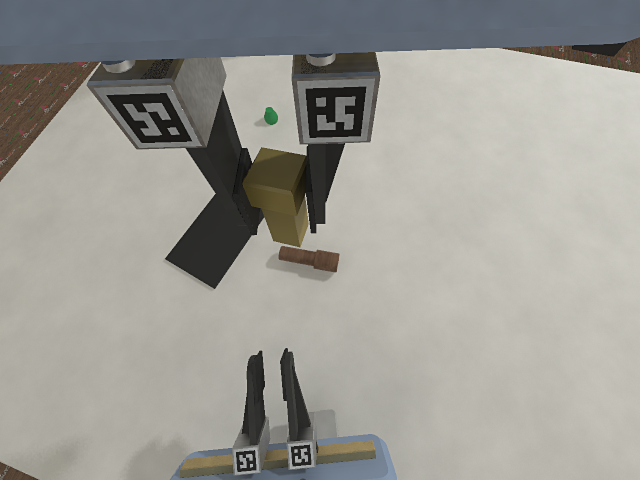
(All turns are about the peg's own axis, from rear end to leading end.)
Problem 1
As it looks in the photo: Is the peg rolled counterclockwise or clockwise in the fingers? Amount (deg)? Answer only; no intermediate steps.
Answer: clockwise, 16°
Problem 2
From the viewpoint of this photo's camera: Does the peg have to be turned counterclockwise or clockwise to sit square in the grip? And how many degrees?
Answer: counterclockwise, 16°
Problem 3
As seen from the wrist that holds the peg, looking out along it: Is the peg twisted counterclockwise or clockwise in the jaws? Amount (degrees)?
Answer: clockwise, 16°
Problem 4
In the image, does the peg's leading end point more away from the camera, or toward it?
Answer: away
